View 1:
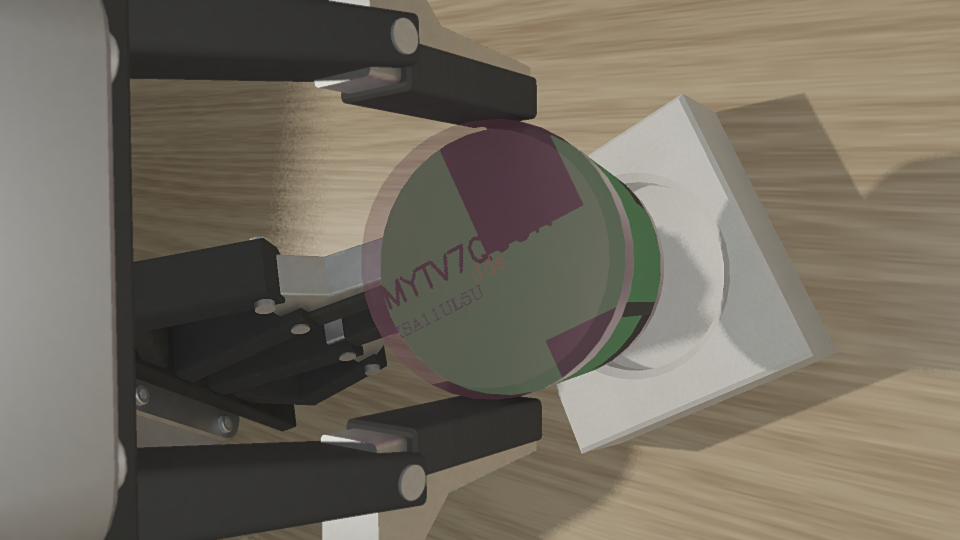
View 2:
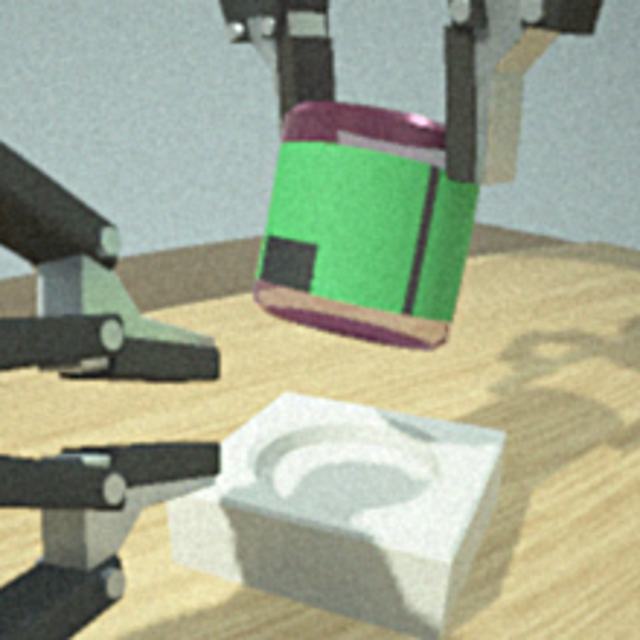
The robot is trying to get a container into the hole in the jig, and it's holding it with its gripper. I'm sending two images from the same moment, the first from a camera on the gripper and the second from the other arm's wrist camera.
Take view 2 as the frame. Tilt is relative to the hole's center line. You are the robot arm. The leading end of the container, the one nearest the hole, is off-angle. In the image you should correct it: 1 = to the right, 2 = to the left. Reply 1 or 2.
1

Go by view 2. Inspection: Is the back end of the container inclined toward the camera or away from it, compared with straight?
The back end is inclined 10.3° away from the camera.

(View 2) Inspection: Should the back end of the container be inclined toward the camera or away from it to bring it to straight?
The back end should be inclined 10.3° toward the camera.
